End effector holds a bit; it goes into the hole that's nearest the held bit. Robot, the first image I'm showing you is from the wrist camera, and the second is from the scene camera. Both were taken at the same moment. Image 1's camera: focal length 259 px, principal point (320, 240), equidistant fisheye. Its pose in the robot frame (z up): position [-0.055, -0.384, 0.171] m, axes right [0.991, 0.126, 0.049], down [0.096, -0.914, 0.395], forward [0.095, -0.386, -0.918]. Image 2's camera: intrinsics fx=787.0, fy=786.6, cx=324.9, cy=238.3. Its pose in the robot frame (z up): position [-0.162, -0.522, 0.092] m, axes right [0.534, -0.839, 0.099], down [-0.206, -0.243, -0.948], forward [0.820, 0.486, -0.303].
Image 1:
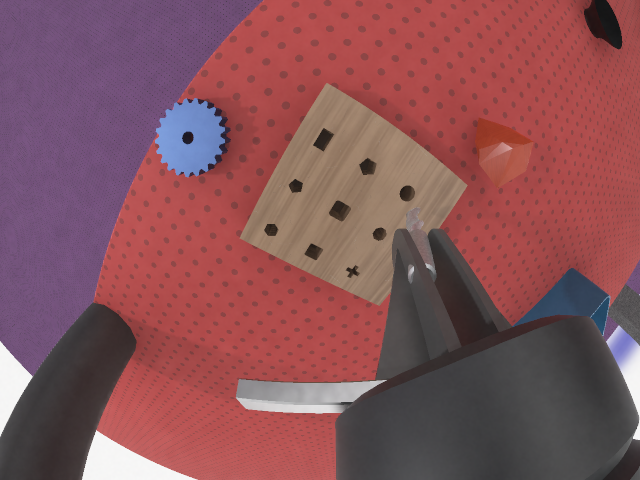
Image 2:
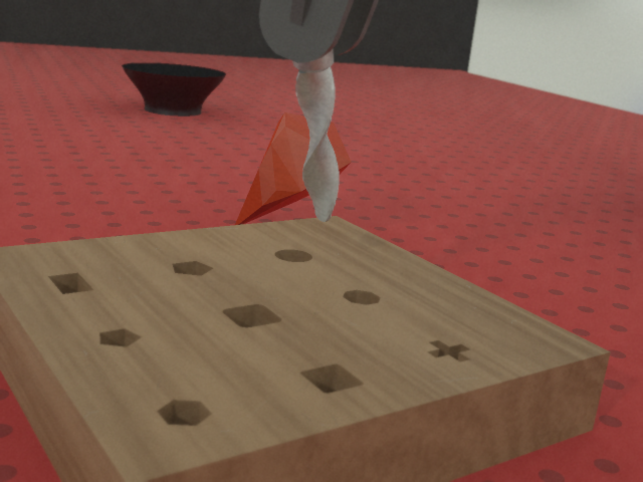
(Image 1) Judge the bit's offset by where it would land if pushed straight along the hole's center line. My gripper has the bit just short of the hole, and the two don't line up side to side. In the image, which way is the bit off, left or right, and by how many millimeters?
Left, 1.1 mm
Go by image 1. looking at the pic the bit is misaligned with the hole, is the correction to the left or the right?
to the right
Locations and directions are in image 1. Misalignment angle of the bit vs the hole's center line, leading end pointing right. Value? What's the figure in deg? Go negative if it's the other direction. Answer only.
20
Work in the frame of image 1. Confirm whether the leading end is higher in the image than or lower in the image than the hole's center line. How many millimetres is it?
lower, 8.0 mm
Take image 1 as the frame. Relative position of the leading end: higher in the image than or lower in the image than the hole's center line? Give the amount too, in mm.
lower, 8.0 mm
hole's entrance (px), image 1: (407, 193)
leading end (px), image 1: (413, 212)
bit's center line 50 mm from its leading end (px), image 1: (418, 246)
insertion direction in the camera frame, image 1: [-0.05, -0.39, 0.92]
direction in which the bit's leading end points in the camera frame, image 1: [0.29, -0.38, 0.88]
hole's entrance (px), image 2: (293, 255)
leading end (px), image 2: (323, 212)
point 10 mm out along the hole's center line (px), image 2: (296, 221)
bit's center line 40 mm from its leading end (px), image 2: (314, 71)
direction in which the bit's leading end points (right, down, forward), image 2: [0.05, 0.82, 0.58]
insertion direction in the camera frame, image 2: [-0.10, 0.95, 0.30]
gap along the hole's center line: 14.5 mm
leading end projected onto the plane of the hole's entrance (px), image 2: (317, 263)
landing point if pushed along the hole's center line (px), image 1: (404, 205)
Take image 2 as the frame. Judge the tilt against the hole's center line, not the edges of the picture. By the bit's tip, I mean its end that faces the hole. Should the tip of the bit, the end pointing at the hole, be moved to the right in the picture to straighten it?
No
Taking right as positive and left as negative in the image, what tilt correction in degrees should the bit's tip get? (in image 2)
-8°
